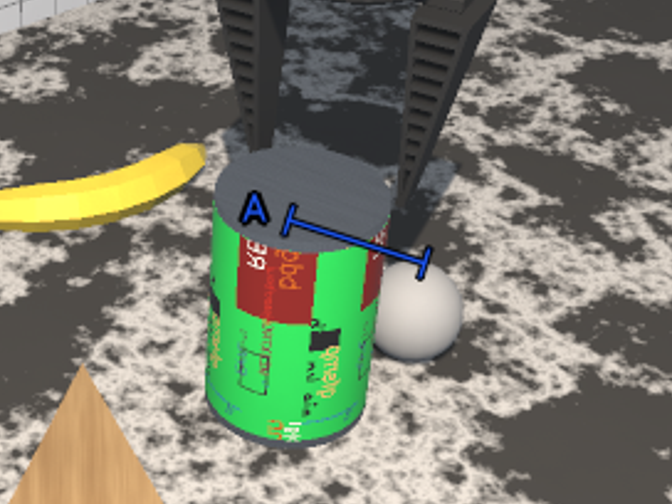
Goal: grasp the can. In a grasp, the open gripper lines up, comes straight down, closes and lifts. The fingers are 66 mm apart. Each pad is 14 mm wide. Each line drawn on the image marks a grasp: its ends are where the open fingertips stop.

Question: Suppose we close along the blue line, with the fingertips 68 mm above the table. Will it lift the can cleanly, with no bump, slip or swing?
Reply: No.
